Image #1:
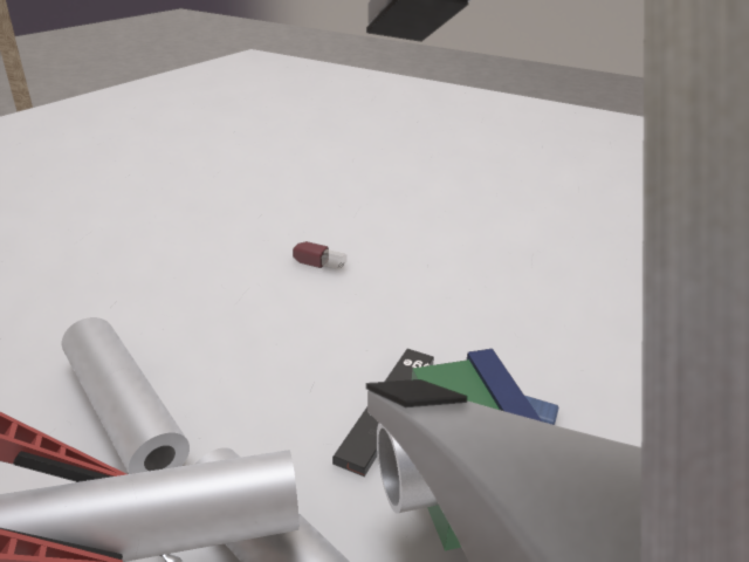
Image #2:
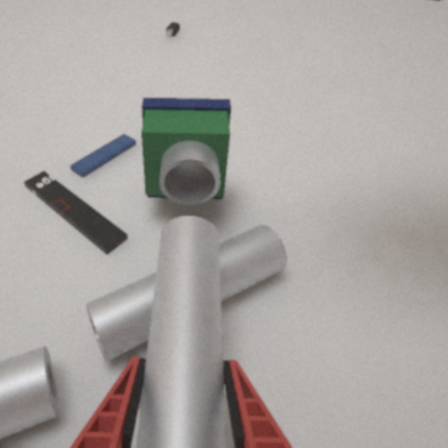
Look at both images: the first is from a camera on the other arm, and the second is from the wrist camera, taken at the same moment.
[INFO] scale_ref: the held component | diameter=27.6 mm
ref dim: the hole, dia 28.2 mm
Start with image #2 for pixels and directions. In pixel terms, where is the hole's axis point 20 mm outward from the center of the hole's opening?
[189, 209]

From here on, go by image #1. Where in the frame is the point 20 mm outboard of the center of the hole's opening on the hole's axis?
[335, 476]

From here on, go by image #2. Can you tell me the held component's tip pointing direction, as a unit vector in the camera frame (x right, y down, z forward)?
[0.05, -0.61, 0.79]

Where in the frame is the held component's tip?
[189, 236]

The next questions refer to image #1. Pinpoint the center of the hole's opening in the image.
[388, 466]

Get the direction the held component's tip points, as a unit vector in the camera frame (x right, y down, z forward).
[0.97, -0.09, 0.22]

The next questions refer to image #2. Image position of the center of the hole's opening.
[189, 183]

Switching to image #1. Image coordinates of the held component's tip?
[293, 489]

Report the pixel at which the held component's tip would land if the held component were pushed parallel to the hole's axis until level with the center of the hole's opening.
[388, 471]

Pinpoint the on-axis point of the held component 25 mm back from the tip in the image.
[222, 501]

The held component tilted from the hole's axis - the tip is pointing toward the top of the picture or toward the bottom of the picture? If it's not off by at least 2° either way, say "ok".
ok

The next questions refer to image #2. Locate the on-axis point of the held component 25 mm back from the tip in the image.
[187, 281]

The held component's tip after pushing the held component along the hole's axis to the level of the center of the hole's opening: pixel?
[190, 186]

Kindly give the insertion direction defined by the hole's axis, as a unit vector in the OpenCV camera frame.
[0.03, -0.61, 0.79]

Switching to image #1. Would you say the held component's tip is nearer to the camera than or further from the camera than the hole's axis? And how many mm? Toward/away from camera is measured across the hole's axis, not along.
2 mm further

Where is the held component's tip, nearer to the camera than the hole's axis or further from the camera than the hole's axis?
Further
